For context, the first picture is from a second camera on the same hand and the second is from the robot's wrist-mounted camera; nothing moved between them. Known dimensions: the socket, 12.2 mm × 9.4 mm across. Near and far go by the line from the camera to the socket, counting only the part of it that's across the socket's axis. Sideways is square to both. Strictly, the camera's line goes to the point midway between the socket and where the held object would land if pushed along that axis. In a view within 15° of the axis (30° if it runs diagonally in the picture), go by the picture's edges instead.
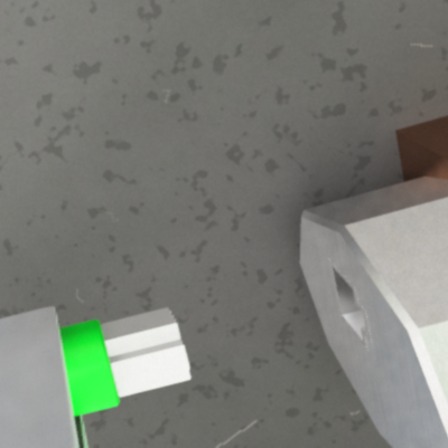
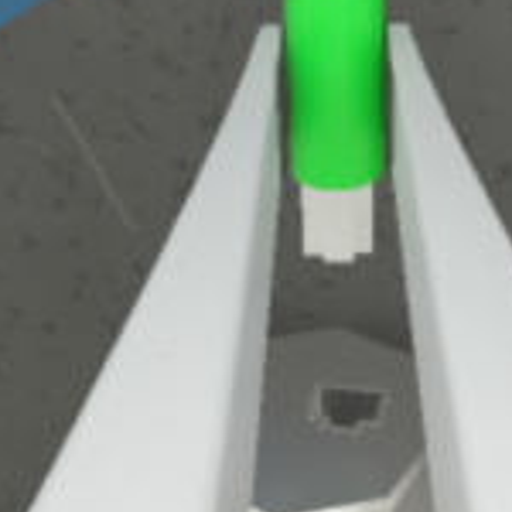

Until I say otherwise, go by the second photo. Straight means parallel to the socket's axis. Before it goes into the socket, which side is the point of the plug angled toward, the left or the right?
It's angled toward the left.
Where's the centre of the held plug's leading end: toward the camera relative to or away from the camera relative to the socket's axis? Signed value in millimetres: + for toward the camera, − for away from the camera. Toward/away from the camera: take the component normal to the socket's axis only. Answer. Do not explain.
-1.3
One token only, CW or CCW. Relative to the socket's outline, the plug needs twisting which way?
CW
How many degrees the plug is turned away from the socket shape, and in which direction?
12.6° counterclockwise
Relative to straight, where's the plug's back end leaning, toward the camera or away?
It's leaning toward the camera.
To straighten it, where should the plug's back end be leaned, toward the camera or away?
It should be leaned away from the camera.
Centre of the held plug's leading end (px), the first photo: (179, 341)
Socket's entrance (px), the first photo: (347, 302)
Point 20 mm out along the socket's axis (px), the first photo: (249, 328)
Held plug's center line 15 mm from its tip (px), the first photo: (109, 359)
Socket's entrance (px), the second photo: (347, 403)
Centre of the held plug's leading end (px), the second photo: (337, 242)
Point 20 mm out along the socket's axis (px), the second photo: (340, 314)
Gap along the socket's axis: 34.2 mm
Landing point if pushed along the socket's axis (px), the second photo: (348, 398)
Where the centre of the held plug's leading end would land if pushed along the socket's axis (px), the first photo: (343, 298)
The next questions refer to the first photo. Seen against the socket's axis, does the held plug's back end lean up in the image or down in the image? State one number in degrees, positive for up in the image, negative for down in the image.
0.7
